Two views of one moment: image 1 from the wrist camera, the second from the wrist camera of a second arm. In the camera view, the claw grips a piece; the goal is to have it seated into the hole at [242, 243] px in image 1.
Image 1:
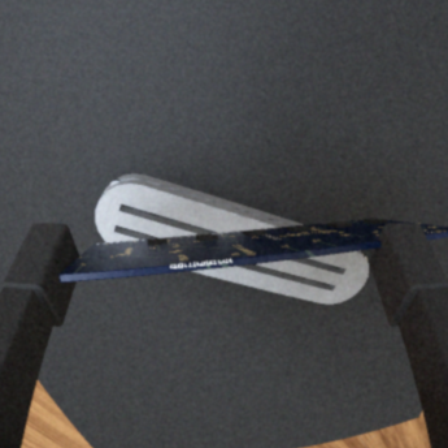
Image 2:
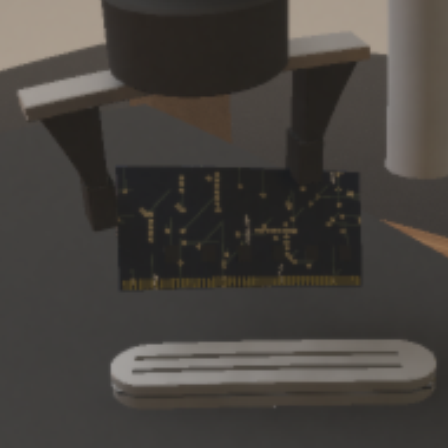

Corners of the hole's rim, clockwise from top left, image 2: [138, 356], [394, 350], [395, 355], [137, 360]
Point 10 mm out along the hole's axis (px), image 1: [244, 257]
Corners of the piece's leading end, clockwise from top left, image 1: [101, 242], [366, 218], [367, 223], [102, 247]
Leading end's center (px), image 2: [246, 287]
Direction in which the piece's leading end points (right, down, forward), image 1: [-0.21, -0.07, 0.98]
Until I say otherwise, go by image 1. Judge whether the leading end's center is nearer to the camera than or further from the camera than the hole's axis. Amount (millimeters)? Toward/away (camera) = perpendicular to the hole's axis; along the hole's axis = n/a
Nearer, 16.9 mm
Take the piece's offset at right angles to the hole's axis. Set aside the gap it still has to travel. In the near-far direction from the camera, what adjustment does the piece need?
Move it farther from the camera.
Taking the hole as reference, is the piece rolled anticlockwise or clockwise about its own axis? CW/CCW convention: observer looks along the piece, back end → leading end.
Anticlockwise
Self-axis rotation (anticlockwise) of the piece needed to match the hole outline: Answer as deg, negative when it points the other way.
-20.9
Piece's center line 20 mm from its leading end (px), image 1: [266, 239]
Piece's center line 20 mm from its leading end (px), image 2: [244, 235]
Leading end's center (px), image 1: [246, 232]
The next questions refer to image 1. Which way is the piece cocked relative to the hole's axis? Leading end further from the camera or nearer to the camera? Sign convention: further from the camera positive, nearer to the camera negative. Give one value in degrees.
22.3
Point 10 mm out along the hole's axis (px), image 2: [266, 331]
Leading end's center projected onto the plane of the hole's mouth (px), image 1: [240, 204]
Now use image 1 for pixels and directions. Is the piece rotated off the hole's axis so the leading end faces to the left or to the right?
Left
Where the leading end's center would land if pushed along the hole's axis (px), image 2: [248, 335]
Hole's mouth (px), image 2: [266, 354]
